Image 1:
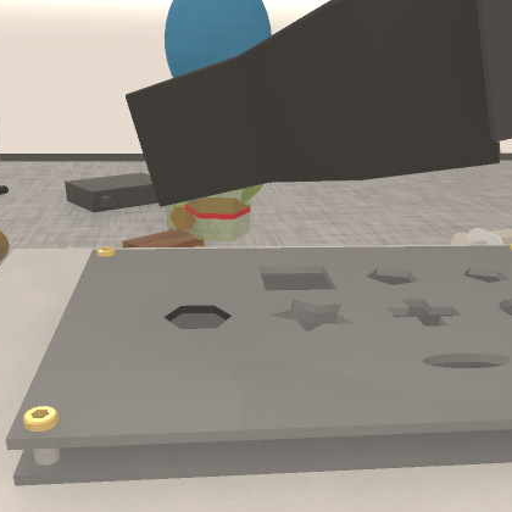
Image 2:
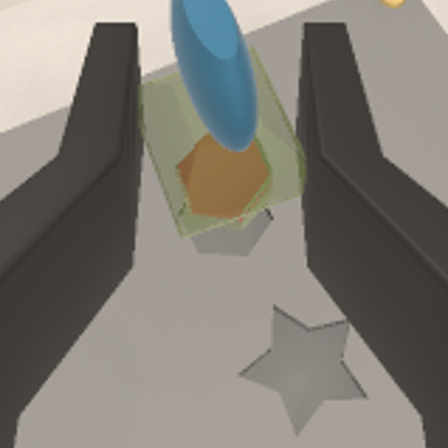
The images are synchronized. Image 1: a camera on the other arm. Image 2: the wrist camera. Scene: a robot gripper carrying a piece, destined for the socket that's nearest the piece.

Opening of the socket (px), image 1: (198, 316)
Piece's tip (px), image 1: (217, 232)
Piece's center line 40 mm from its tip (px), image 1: (218, 56)
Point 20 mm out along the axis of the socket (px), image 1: (196, 246)
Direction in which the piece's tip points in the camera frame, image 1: [-0.04, 0.86, 0.51]
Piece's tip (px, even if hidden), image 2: (224, 191)
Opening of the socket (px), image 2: (225, 215)
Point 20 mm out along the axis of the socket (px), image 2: (226, 169)
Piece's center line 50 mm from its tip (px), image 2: (210, 31)
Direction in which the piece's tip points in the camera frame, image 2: [0.04, 0.52, 0.85]
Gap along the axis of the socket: 24.5 mm
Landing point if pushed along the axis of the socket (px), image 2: (223, 245)
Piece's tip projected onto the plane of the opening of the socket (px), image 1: (218, 320)
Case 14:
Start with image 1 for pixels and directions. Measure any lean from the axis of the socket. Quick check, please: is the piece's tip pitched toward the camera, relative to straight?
No
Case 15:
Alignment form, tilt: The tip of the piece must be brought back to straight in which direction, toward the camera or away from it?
The tip must be brought back 3° toward the camera.
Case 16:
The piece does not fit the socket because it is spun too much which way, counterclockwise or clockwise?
clockwise
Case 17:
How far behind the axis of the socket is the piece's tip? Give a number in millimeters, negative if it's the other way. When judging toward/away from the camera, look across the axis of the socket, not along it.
-3.0
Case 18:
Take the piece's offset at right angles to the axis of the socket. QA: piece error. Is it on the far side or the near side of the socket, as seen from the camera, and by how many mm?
Near side, 3.0 mm
